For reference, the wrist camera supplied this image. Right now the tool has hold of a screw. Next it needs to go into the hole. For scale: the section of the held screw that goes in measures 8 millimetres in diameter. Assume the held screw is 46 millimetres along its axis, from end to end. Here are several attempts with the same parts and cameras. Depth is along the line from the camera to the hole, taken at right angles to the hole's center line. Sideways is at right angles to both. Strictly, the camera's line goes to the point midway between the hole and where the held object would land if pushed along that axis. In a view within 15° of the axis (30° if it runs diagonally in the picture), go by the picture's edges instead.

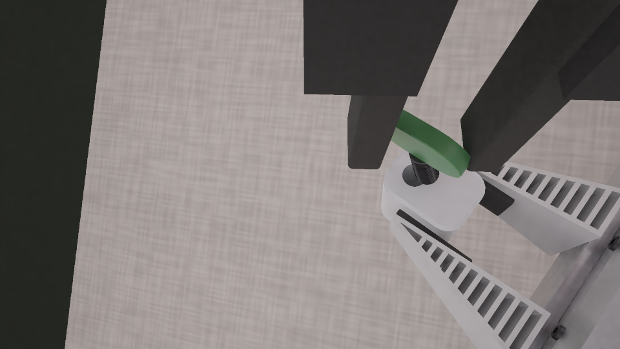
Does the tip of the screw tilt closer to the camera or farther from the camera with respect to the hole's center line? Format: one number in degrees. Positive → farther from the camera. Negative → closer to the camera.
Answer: +7
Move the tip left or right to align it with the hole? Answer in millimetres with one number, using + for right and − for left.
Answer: -4
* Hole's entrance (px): (414, 175)
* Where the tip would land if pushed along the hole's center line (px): (426, 175)
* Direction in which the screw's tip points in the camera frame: [0.29, 0.24, 0.93]

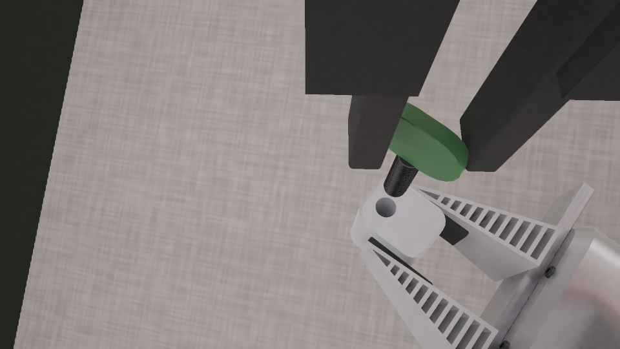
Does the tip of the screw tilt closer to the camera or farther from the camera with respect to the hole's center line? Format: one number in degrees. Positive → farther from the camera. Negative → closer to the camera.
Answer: 0
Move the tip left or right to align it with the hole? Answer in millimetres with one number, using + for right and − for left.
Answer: +1
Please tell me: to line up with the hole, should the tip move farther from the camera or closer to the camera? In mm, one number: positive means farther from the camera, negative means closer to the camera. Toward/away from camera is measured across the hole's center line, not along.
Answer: +1
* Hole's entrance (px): (385, 207)
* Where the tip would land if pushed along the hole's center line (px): (383, 208)
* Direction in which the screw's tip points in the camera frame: [-0.01, 0.36, 0.93]

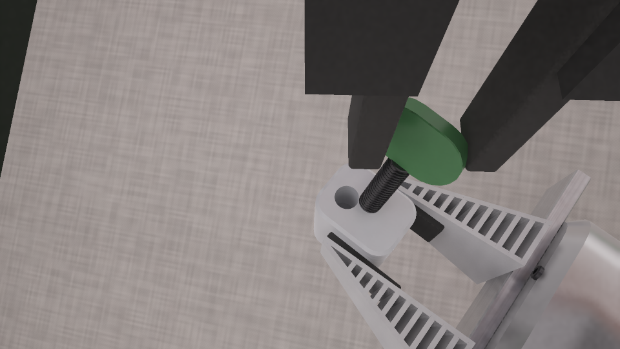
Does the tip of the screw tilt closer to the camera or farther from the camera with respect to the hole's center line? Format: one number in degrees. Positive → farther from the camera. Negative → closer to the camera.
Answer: -14
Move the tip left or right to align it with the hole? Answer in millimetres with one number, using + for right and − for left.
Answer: -8
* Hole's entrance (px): (346, 197)
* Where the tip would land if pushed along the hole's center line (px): (369, 204)
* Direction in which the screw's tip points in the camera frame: [-0.25, 0.51, 0.82]

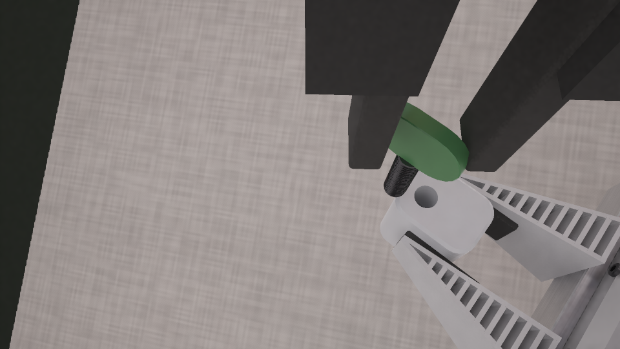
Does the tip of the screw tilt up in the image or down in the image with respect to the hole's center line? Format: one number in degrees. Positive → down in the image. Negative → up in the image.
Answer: 0
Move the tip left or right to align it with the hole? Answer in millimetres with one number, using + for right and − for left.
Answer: +11
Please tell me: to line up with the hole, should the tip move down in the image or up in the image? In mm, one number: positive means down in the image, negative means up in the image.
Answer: +2
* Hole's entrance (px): (426, 196)
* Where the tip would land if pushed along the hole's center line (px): (393, 190)
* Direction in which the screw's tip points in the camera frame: [-0.01, 0.36, 0.93]

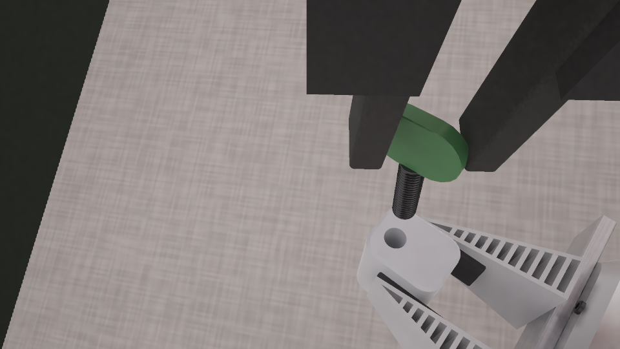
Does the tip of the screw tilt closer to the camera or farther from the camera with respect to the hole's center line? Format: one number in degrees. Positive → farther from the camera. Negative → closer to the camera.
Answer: -1
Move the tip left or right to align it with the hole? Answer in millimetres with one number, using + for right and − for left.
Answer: +1
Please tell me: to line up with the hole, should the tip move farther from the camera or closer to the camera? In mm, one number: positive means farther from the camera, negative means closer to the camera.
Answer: -2
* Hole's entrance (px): (395, 238)
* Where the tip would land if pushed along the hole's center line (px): (394, 233)
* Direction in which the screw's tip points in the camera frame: [0.07, 0.57, 0.82]

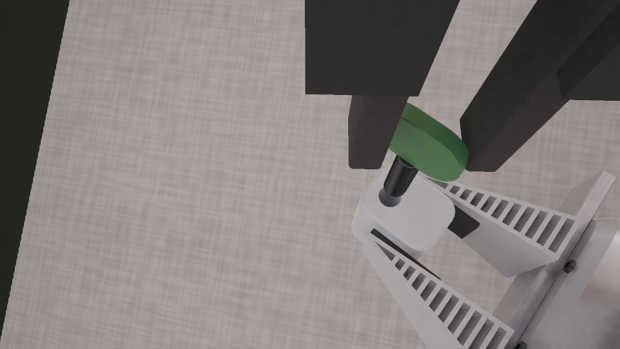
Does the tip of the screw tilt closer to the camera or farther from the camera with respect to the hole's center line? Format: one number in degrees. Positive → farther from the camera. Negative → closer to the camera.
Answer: 0
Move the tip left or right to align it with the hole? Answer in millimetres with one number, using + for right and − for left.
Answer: 0
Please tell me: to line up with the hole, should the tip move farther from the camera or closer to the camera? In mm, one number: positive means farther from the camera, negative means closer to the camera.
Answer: 0
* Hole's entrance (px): (389, 196)
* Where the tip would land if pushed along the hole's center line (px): (389, 196)
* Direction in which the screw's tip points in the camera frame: [-0.01, 0.36, 0.93]

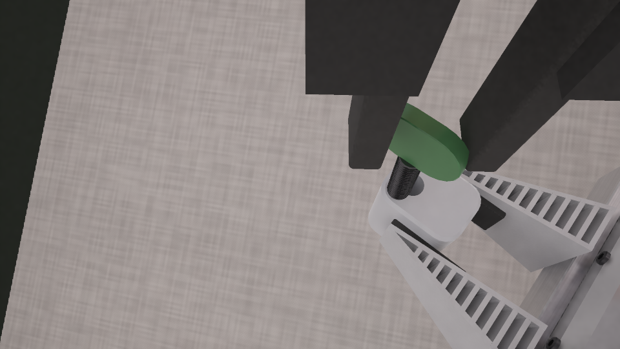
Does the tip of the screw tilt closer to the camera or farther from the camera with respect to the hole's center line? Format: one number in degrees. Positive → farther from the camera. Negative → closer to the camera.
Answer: 0
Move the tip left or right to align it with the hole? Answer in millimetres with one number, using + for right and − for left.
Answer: +3
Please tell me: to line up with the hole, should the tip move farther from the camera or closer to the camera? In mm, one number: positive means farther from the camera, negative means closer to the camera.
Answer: +4
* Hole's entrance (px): (412, 184)
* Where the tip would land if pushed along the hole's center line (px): (398, 189)
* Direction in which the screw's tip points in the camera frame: [0.02, 0.39, 0.92]

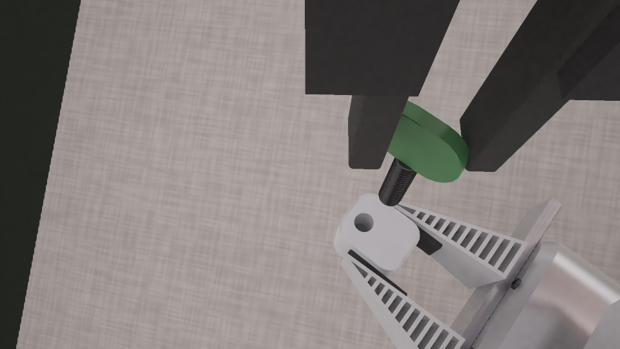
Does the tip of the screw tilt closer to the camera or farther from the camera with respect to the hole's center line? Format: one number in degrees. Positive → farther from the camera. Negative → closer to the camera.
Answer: -7
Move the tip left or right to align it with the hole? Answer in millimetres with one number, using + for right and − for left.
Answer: -4
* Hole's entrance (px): (363, 222)
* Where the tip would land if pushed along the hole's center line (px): (373, 223)
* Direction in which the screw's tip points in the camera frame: [-0.06, 0.45, 0.89]
